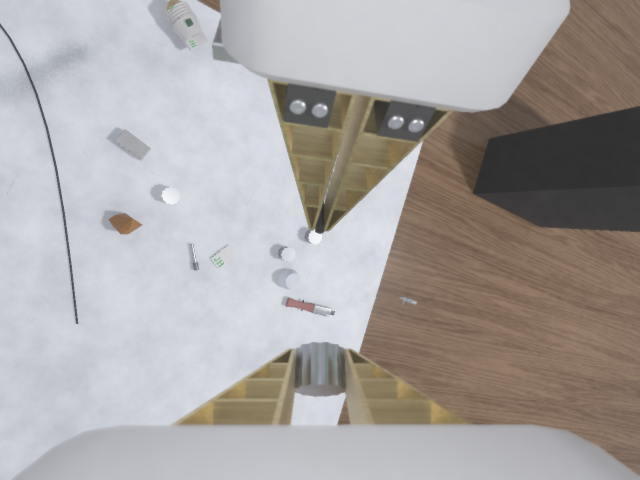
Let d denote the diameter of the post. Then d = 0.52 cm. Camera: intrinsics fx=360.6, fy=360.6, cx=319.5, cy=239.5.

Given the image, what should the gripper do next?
It's lined up and straight, so guide it straight on.
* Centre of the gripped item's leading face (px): (320, 350)
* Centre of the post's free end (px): (319, 231)
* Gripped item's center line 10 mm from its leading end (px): (320, 373)
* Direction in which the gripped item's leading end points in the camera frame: [0.00, -0.81, 0.58]
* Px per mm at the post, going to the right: 1.8
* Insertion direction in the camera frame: [0.00, -0.81, 0.58]
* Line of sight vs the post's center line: 53°
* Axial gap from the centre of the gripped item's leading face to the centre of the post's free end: 0.0669 m
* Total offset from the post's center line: 0.0001 m
